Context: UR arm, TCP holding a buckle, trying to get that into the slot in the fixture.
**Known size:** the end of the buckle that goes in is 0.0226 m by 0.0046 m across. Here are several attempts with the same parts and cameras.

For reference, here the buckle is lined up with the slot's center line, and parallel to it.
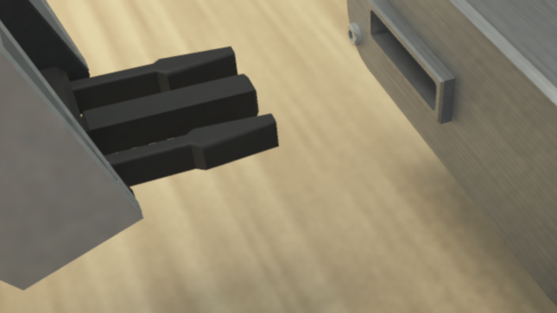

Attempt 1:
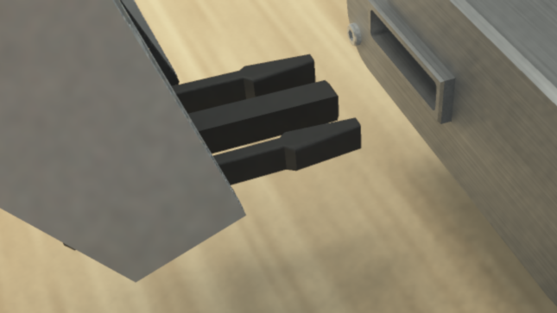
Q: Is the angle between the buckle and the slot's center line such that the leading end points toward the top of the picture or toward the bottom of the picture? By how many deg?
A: 0°

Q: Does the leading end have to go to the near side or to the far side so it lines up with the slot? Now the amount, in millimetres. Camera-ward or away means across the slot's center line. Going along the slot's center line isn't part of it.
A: Near side, 2.7 mm

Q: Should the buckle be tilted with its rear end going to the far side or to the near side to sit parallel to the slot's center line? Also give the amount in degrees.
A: 0°

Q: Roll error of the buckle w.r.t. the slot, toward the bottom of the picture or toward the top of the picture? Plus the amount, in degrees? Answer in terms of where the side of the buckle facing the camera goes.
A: 0°
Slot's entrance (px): (401,58)
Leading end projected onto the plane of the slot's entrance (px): (400,82)

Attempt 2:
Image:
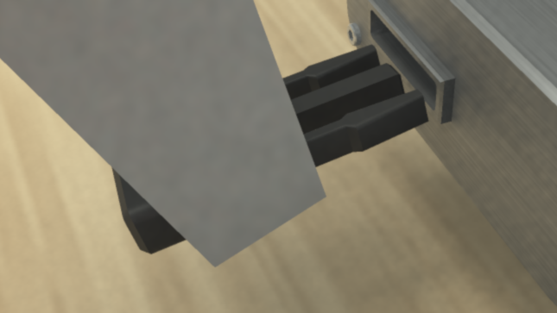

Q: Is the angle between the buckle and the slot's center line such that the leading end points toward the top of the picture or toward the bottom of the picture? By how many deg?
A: Up, 7°

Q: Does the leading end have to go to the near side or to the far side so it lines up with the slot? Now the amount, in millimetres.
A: Far side, 4.2 mm

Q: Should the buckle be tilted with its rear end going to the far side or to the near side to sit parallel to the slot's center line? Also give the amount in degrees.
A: Near side, 7°

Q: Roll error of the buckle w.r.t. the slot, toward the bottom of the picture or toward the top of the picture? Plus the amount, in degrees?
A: Up, 11°
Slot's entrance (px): (401,58)
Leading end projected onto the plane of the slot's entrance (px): (416,76)

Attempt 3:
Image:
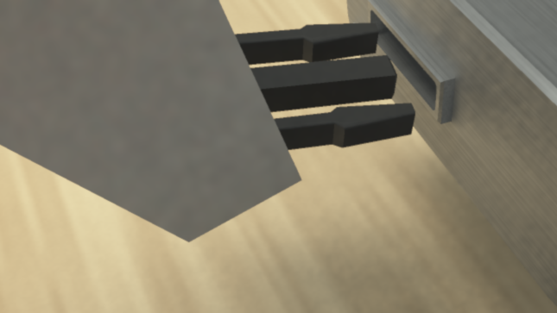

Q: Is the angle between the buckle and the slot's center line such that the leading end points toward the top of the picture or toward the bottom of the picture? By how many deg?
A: Down, 8°

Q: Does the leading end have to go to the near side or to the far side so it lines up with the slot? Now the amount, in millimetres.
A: Far side, 4.2 mm

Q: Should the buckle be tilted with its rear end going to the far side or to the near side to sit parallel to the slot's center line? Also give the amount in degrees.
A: Near side, 4°

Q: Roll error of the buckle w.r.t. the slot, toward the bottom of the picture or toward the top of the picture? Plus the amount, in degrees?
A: Down, 8°
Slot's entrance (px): (401,58)
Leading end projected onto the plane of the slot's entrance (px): (415,70)

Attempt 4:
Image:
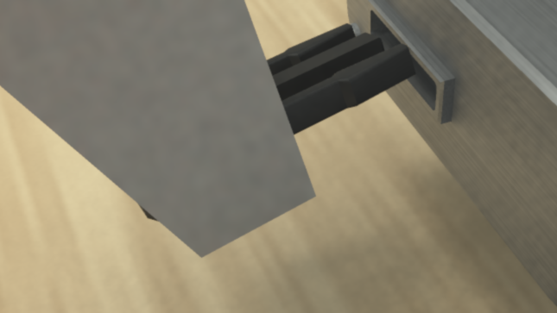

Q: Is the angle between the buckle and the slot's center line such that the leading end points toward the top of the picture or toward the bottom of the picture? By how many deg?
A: Up, 11°

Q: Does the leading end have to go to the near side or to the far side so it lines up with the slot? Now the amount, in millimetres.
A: Near side, 0.8 mm

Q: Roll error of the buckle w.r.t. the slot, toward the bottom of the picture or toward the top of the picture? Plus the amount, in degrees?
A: Up, 18°
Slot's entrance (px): (401,58)
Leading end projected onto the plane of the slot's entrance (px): (395,43)

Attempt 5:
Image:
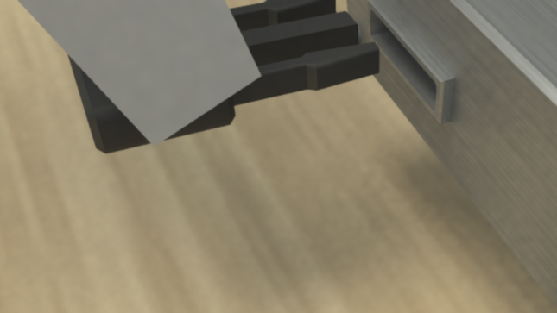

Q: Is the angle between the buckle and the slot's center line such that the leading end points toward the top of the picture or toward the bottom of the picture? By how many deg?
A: Down, 1°

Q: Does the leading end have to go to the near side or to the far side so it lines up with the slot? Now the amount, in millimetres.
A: Near side, 7.9 mm

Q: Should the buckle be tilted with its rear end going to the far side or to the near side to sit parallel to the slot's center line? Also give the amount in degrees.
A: Near side, 1°

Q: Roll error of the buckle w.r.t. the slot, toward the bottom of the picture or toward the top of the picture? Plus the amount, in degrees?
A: Up, 2°
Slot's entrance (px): (401,58)
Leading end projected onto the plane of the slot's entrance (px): (374,25)

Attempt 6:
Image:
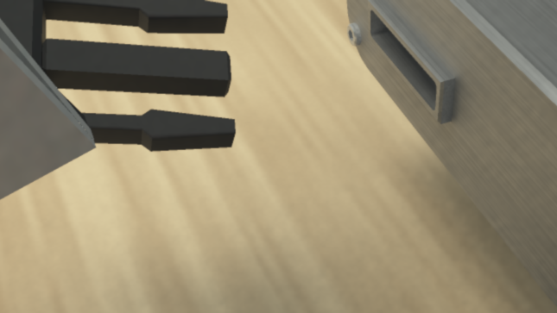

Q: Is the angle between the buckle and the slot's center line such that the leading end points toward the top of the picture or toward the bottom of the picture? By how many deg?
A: Down, 17°

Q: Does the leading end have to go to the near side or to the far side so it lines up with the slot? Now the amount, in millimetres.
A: Far side, 3.5 mm

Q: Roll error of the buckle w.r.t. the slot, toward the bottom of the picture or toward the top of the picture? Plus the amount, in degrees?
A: Down, 27°
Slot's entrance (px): (401,58)
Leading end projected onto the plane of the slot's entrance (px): (404,33)
